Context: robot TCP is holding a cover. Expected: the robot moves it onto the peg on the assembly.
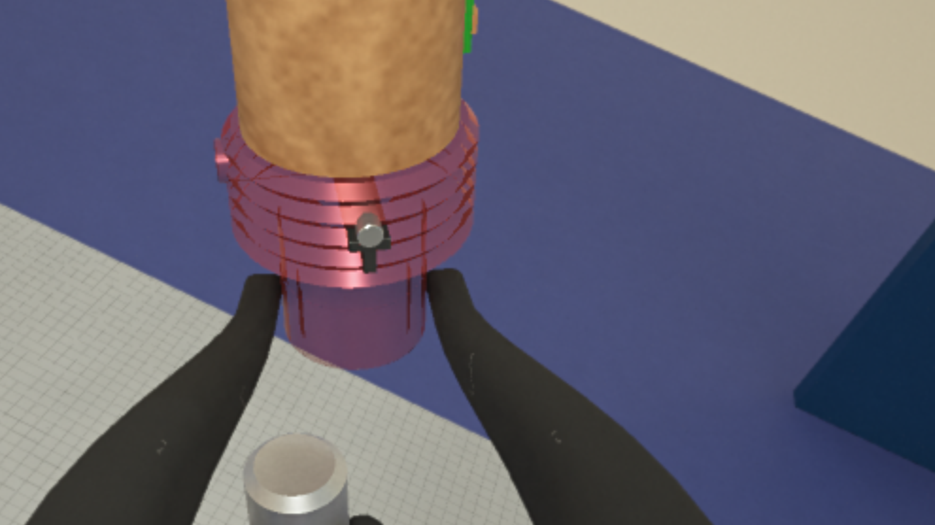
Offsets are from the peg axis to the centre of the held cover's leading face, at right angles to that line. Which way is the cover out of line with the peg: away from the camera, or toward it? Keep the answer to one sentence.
It is out of line away from the camera.

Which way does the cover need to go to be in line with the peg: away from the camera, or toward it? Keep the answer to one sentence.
It needs to go toward the camera.

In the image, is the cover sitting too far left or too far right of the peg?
Right
